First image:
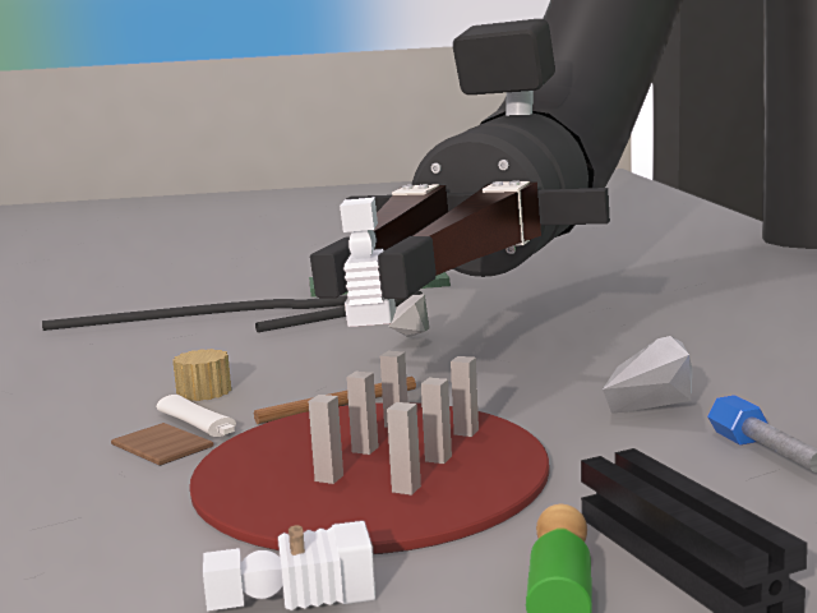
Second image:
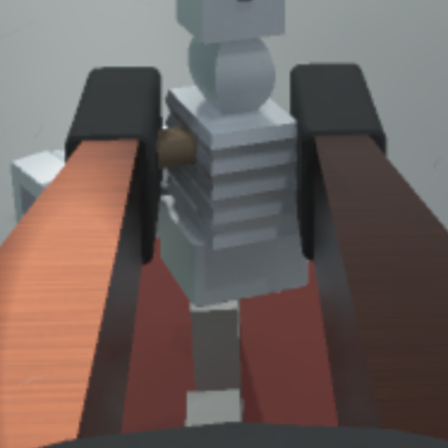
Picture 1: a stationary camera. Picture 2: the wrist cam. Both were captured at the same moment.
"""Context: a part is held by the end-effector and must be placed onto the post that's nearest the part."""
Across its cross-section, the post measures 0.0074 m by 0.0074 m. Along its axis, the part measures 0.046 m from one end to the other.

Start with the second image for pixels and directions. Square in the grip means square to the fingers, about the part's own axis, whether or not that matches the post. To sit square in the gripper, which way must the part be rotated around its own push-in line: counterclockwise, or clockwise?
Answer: It must be rotated clockwise, by 19 degrees.
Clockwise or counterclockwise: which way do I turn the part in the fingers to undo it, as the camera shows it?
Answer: clockwise
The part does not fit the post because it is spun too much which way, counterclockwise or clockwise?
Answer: counterclockwise
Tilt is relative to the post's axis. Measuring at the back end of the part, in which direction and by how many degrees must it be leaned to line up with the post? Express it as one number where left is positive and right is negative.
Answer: +2°
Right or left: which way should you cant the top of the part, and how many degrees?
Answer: Left, 2 degrees
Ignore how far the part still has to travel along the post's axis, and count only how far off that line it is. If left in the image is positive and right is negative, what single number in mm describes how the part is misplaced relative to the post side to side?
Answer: -4 mm
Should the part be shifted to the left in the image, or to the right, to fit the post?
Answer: It should be shifted to the left.
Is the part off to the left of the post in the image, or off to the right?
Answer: It's off to the right.
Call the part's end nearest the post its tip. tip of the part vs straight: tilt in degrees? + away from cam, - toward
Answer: -3°
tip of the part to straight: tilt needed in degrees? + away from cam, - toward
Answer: +3°
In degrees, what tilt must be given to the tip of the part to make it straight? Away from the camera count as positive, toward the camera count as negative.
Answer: +3°
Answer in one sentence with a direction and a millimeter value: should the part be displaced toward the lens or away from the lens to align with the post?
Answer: It should be displaced 9 mm toward the lens.
